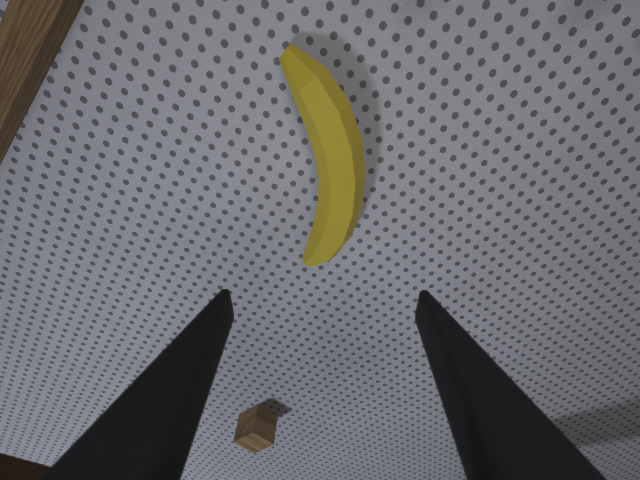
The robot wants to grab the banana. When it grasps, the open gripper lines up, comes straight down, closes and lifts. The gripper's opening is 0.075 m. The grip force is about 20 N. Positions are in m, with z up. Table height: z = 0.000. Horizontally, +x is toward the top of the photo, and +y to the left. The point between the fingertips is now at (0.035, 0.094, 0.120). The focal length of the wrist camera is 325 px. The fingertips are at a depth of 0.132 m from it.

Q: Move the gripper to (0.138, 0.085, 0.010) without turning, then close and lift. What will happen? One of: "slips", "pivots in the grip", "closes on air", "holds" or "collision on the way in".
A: closes on air
